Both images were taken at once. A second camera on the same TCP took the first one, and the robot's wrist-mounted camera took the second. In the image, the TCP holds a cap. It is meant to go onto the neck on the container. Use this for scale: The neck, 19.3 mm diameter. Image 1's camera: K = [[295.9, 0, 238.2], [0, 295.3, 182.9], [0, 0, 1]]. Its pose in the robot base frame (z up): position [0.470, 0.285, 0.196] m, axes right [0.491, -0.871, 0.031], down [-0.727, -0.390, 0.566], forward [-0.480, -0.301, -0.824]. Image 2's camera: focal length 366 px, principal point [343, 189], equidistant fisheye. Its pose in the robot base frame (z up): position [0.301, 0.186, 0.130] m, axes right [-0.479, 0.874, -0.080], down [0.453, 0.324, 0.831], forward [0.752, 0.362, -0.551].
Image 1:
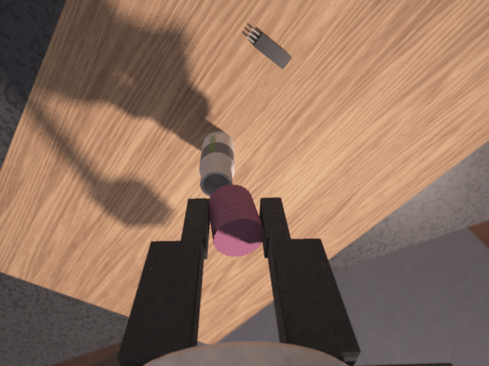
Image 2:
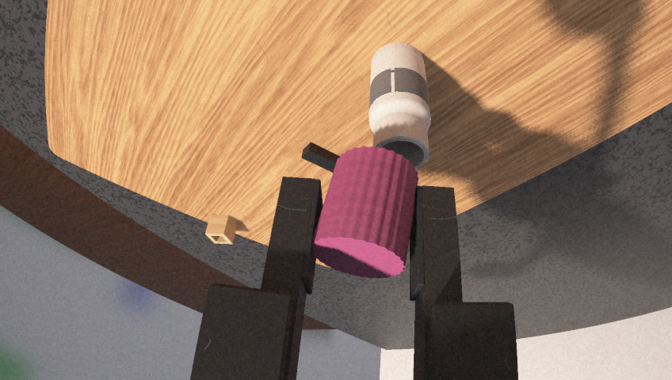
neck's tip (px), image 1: [216, 185]
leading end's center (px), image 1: [230, 203]
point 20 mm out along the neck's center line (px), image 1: [215, 206]
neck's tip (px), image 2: [400, 156]
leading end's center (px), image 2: [376, 174]
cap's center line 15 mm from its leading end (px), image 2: [367, 215]
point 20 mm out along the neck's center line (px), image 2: [401, 207]
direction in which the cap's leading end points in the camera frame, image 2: [0.23, -0.81, 0.53]
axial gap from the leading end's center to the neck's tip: 11 mm
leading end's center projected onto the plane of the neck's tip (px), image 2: [377, 145]
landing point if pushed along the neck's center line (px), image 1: [230, 191]

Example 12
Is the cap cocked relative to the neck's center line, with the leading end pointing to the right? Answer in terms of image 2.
yes

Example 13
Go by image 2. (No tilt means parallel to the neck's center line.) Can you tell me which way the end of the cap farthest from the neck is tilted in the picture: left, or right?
Left

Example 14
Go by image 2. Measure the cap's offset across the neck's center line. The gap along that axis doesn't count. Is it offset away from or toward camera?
Toward

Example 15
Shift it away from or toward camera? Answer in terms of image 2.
Away

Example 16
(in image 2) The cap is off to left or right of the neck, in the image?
Left

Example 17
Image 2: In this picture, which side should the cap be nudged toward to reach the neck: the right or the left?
It should be nudged toward the right.

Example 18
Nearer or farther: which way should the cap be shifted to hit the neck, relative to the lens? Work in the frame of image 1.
Nearer
